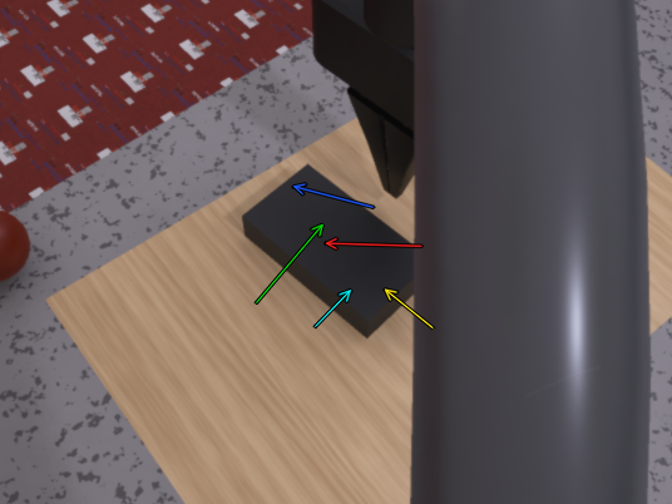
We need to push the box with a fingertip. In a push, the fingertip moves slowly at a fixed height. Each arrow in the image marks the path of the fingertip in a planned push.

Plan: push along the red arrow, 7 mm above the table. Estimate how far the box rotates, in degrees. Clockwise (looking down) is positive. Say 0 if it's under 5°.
0

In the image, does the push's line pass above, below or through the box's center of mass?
Through it

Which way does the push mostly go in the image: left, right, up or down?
left

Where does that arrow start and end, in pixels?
From [421, 246] to [326, 243]
